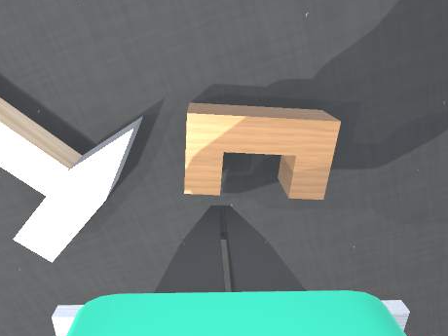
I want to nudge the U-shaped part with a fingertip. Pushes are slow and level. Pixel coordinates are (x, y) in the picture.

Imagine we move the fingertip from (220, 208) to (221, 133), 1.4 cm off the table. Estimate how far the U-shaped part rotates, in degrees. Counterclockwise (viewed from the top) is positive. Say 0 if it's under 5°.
-34
